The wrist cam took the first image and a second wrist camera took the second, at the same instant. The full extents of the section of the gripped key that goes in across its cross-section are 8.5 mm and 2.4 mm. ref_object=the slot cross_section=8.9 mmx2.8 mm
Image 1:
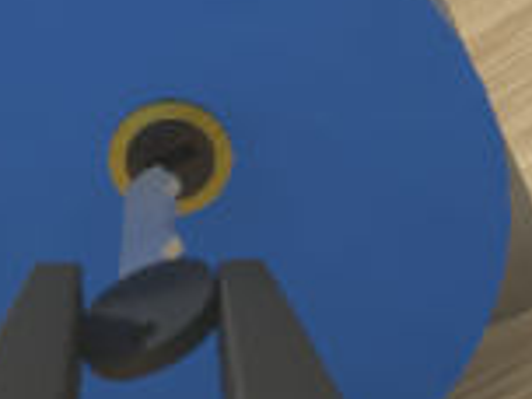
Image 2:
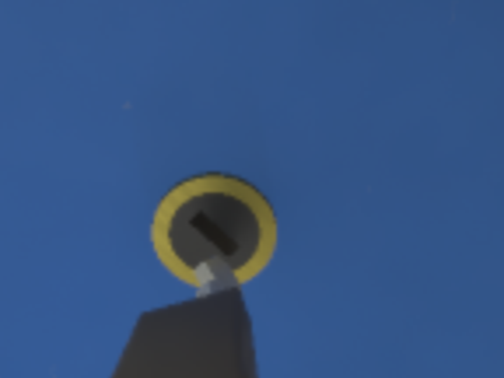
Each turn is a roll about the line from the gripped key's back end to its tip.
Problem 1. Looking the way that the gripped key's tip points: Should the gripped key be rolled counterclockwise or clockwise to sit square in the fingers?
Clockwise

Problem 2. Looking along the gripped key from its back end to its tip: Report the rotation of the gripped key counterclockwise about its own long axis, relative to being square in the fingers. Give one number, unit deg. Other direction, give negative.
+25.8
